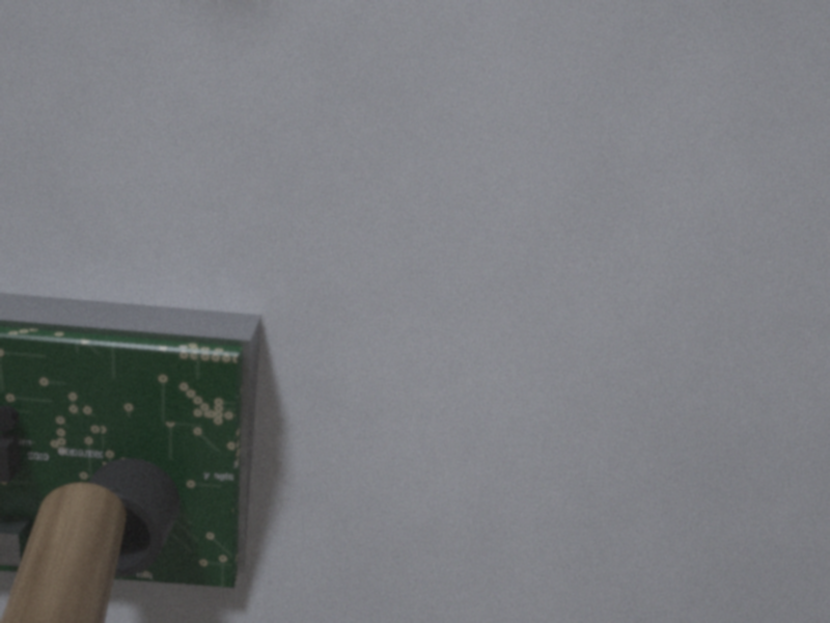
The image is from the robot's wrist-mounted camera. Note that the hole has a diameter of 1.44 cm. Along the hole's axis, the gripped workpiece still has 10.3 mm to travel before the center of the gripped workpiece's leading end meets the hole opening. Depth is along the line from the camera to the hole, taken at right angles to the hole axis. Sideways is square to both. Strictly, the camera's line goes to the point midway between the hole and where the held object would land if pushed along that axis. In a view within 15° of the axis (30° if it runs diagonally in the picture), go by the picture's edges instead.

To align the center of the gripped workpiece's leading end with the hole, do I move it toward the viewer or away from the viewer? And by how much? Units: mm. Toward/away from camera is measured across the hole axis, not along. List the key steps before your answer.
Tip at (83, 515), hole at (111, 536)
Gap along the axis ≈ 10.3 mm
Pushed straight in, it lands at (104, 483)
Its miss has a component of 44.1 px toward the viewer
Scale that way ≈ 4.6 px/mm
Offset = 44.1 / 4.6 = 9.6 mm
Answer: Away, 9.6 mm
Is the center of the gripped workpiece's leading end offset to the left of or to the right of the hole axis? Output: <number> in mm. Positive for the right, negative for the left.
-6.2
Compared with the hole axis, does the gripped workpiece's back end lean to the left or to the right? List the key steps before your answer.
Tip at (83, 515)
20 mm back along its center line: (58, 605)
If it were straight, that would be at (30, 594)
The difference has a component of 29.8 px to the right
At about 6.98 px/mm, that's 29.8 / 6.98 = 4.3 mm
Its back end leans asin(4.3 / 20) = 12° that way, so its tip points to the left
Answer: Right
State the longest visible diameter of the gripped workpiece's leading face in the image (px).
86 px
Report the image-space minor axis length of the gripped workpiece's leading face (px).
64 px
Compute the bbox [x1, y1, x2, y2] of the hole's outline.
[73, 503, 150, 568]
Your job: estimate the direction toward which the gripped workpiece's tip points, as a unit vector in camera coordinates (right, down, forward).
[-0.18, -0.44, 0.88]
